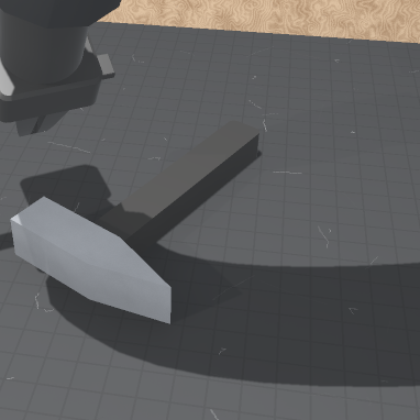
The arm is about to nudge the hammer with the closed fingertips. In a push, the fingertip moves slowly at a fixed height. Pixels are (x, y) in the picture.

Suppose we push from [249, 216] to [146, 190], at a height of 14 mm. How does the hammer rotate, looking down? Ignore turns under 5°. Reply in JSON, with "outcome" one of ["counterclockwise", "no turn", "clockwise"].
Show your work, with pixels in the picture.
In the picture, it goes mostly left.
The center of mass is at [91, 248].
The push's line passes above the center of mass.
Pushing left, above the center of mass, turns it counterclockwise.
Answer: {"outcome": "counterclockwise"}
